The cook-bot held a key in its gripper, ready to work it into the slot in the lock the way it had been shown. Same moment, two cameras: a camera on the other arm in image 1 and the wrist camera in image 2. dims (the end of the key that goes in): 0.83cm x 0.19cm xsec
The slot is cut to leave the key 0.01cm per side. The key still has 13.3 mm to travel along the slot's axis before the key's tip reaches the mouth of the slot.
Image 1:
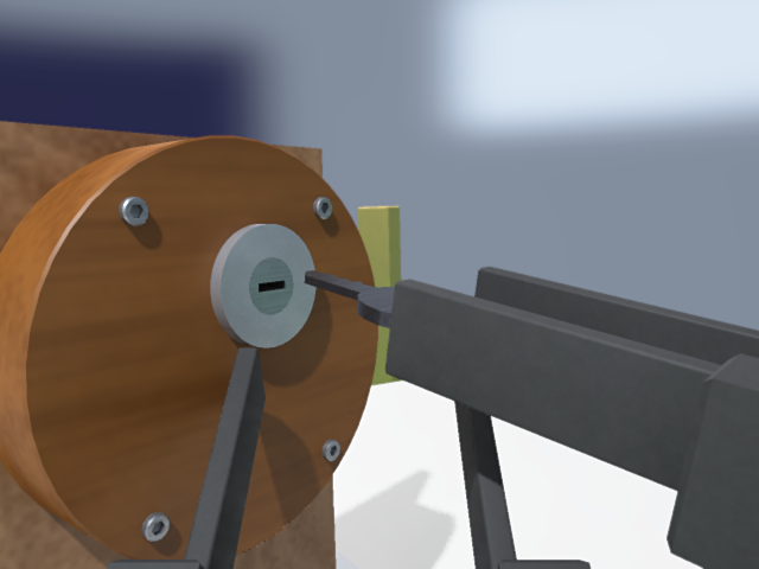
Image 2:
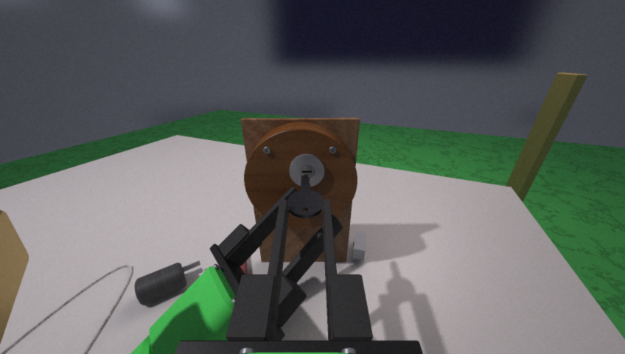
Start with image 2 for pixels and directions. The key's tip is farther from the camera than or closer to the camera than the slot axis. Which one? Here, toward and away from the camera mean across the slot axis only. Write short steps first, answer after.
Image 2: tip at (306, 175), slot at (306, 171)
Image 1: tip at (308, 274), slot at (271, 286)
Let g be the gap along the axis, d the offset away from image 2's camera, and s the offset to the right in image 2
s ≈ -0.2 mm
In image 2 it looks 2.8 mm out along the axis: 0.44 g + 0.9 d = 2.8
In image 1 it looks 8.3 mm out along the axis: 0.66 g + 0.09 d + 0.75 s = 8.3
Solving: g = 13.3 mm, d = -3.4 mm
=> closer

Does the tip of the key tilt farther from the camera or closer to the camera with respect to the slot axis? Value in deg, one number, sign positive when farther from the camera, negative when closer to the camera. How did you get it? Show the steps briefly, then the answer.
Tip at (306, 175)
30 mm back along its center line: (305, 200)
If it were straight, that would be at (305, 194)
The difference has a component of 6.3 px farther from the camera
At about 1.21 px/mm, that's 6.3 / 1.21 = 5.2 mm
Its back end leans asin(5.2 / 30) = 10° that way, so its tip points closer to the camera
=> -10
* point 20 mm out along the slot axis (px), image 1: (330, 290)
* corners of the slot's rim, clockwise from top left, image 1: (258, 283), (284, 280), (285, 288), (258, 292)
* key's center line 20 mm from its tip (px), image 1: (373, 294)
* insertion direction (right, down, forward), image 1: [-0.77, -0.05, 0.63]
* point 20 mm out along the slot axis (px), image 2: (306, 182)
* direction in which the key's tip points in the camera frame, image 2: [0.00, -0.61, 0.80]
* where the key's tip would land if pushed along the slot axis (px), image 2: (306, 168)
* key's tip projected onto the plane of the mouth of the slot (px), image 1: (271, 272)

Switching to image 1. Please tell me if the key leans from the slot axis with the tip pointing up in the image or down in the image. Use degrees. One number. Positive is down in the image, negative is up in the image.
-10

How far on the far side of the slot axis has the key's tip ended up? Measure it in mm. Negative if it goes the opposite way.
-0.6

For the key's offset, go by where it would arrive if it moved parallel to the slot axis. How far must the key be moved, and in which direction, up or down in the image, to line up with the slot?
3.4 mm down

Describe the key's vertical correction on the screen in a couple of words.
Move it down
